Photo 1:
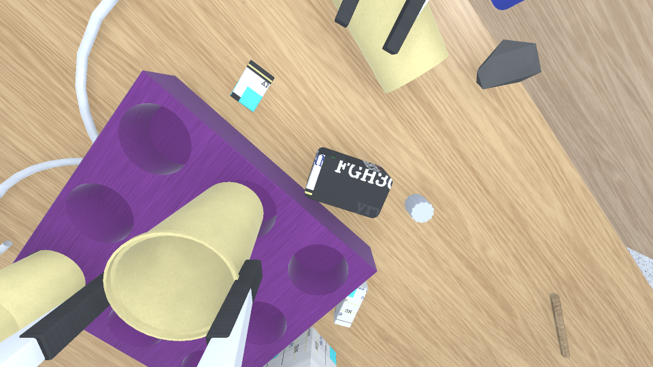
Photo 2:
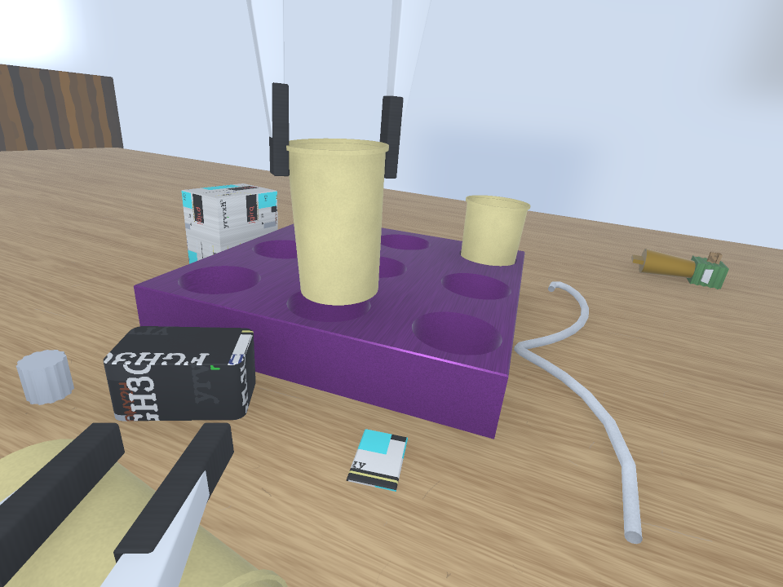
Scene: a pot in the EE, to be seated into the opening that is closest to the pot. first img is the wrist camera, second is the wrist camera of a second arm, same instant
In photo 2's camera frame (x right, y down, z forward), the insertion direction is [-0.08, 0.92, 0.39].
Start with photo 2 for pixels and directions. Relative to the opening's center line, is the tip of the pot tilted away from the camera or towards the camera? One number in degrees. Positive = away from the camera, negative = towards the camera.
+2

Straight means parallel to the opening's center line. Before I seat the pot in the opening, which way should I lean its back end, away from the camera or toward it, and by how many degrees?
Away from the camera, by 2 degrees.

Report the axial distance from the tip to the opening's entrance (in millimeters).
10.6 mm

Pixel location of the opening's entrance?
(329, 303)

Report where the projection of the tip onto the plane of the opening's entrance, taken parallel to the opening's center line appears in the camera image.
(339, 305)

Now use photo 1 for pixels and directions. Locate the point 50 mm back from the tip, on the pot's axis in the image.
(200, 253)

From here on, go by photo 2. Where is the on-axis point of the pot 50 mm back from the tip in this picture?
(337, 197)

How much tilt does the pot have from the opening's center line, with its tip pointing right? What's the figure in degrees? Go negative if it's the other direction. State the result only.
+3

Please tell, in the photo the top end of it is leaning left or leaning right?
left

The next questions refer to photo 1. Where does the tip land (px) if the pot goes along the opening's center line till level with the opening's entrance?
(236, 205)

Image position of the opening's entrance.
(243, 211)

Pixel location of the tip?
(231, 212)

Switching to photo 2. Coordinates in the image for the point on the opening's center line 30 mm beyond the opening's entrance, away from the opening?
(330, 252)

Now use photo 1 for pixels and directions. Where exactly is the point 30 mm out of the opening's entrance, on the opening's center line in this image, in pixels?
(227, 231)

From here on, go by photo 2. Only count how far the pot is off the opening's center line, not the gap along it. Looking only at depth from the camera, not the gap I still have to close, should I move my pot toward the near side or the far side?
Toward the far side.

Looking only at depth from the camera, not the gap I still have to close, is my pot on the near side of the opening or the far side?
It's on the near side.

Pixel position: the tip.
(339, 287)
